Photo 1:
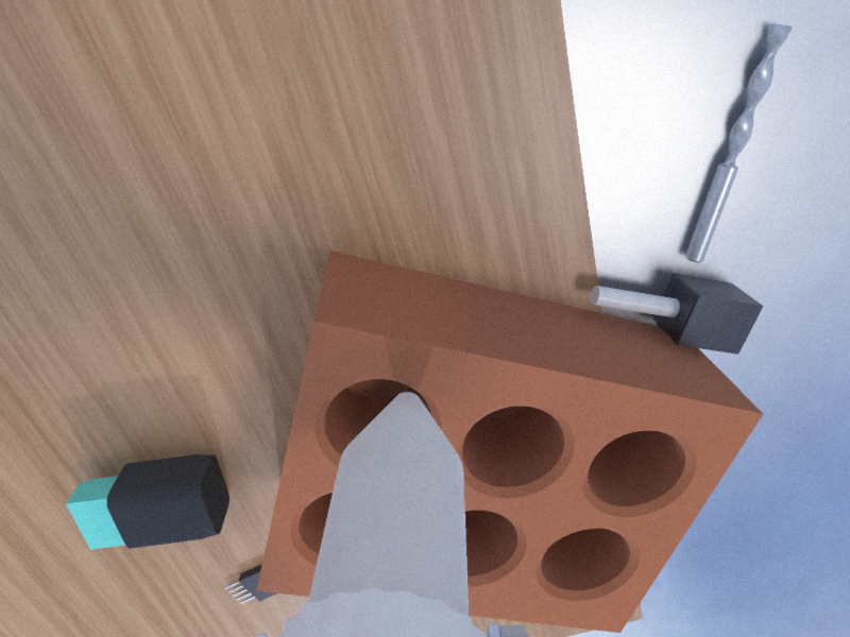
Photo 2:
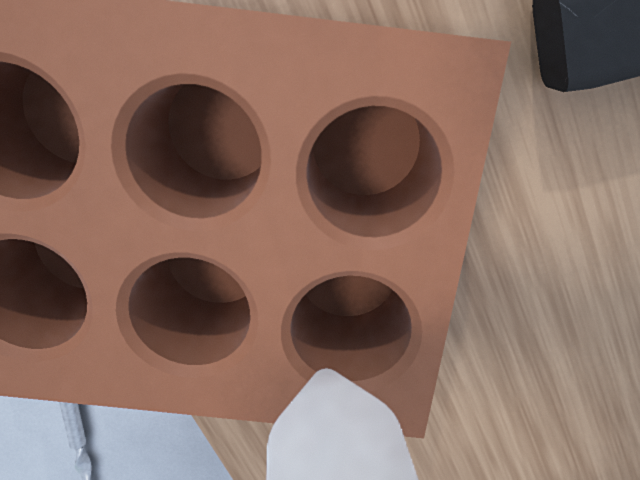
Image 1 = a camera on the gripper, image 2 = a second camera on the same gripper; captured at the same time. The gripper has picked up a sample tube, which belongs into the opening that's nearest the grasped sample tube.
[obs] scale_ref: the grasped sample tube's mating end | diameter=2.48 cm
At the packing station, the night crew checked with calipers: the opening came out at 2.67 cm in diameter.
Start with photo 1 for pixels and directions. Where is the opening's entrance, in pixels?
(378, 429)
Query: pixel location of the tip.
(407, 402)
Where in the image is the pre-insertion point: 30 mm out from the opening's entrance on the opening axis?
(378, 525)
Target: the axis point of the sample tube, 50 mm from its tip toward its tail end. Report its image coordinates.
(389, 603)
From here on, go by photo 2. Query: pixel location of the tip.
(325, 381)
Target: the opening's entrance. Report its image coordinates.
(351, 335)
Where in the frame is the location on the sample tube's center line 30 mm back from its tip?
(340, 478)
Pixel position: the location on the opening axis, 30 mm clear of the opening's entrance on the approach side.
(356, 430)
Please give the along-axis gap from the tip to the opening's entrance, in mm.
2.3 mm
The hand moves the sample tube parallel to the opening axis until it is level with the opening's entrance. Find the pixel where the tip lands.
(326, 374)
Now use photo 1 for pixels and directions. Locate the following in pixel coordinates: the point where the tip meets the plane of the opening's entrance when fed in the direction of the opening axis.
(407, 396)
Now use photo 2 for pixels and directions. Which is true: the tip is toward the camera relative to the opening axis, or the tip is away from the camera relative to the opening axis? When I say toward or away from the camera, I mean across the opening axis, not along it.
away
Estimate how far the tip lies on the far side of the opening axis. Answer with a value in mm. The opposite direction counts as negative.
10.2
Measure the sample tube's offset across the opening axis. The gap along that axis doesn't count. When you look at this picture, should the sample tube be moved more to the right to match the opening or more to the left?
right
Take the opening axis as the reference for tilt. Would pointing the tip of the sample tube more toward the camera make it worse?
No
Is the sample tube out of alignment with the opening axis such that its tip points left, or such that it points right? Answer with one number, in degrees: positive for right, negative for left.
-5
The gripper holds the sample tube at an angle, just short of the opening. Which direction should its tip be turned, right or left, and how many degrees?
Right, 5 degrees
